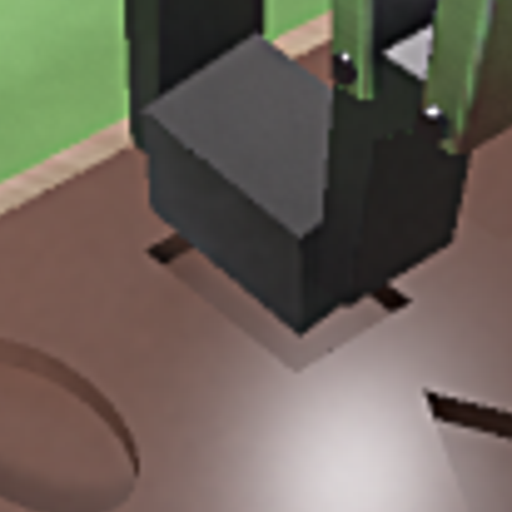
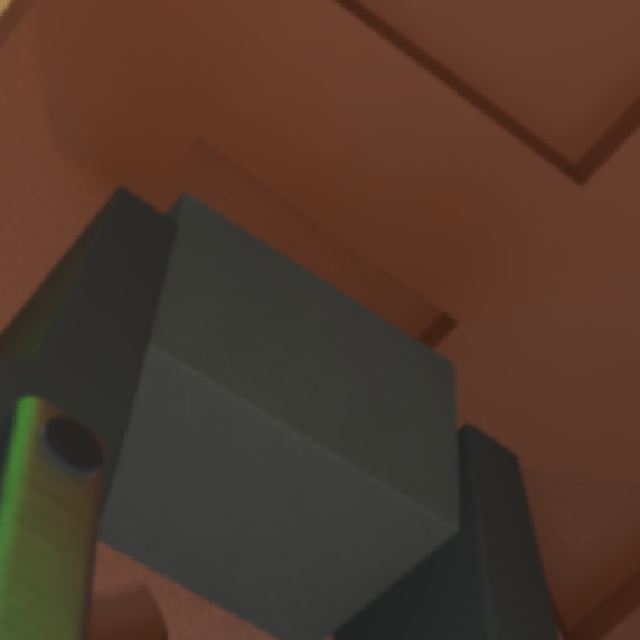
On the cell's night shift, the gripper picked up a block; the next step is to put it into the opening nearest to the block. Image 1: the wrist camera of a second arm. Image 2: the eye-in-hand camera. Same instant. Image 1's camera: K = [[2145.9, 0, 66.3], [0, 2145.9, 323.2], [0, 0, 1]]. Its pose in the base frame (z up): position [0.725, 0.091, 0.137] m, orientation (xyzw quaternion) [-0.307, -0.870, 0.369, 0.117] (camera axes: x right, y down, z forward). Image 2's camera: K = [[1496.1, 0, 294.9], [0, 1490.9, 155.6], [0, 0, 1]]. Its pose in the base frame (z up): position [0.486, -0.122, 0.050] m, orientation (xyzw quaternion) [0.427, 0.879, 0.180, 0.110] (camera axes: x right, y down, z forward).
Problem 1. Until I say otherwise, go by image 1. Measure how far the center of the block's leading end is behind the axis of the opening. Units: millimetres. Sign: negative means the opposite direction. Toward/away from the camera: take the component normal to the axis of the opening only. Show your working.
Image 1: leading end at [279, 232], opening at [276, 275]
Image 2: leading end at [256, 346], opening at [262, 309]
Let g be the gap along the axis, d the offset away from image 1's camera, and s the offset to the right in image 1
s ≈ 0.0 mm
In image 1 it looks 6.5 mm out along the axis: 0.73 g + 0.68 d = 6.5
In image 2 it looks 3.8 mm out along the axis: 0.51 g - 0.84 d - 0.21 s = 3.8
Solving: g = 8.4 mm, d = 0.6 mm
=> 0.6
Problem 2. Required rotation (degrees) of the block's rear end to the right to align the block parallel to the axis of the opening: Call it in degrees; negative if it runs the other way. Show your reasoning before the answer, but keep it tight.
Leading end at [279, 232]
20 mm back along its center line: [277, 143]
If it were straight, that would be at [285, 129]
The difference has a component of 6.8 px to the left
At about 7.01 px/mm, that's 6.8 / 7.01 = 1.0 mm
Its rear end leans asin(1.0 / 20) = 3° that way, so its leading end points to the right
=> 3
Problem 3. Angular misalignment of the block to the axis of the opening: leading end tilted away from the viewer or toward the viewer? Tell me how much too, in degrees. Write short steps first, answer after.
Leading end at [279, 232]
20 mm back along its center line: [277, 143]
If it were straight, that would be at [285, 129]
The difference has a component of 13.0 px toward the viewer
At about 4.45 px/mm, that's 13.0 / 4.45 = 2.9 mm
Its rear end leans asin(2.9 / 20) = 8° that way, so its leading end points away from the viewer
=> Away, 8°
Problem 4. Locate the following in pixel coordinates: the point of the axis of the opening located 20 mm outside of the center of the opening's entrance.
[282, 176]
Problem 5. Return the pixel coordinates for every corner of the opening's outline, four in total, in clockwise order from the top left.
[144, 250], [258, 186], [412, 301], [295, 373]
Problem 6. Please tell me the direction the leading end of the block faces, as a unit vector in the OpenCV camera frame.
[0.09, 0.61, 0.79]
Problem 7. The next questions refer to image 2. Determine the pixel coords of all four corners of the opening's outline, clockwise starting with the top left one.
[197, 136], [459, 322], [320, 465], [66, 296]
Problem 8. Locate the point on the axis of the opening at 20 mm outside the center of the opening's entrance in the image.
[249, 416]
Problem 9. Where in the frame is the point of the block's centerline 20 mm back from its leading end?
[236, 490]
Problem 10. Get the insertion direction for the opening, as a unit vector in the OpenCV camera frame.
[0.04, -0.41, 0.91]
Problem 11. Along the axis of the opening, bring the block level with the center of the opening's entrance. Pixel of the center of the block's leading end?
[261, 305]
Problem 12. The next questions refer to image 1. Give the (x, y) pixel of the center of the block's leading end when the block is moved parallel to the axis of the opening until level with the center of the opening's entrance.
[276, 273]
